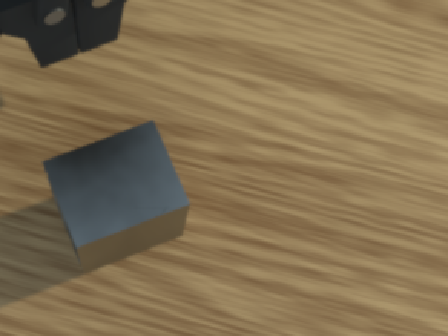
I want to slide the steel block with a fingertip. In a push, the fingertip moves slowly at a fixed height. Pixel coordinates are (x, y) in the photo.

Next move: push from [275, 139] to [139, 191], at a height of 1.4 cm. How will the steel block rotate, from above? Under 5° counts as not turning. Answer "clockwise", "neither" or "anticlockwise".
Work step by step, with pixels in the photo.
In the photo, it goes mostly left.
The center of mass is at [116, 201].
The push's line passes through the center of mass.
Pushing left, through the center of mass, slides it with almost no turn.
Answer: neither
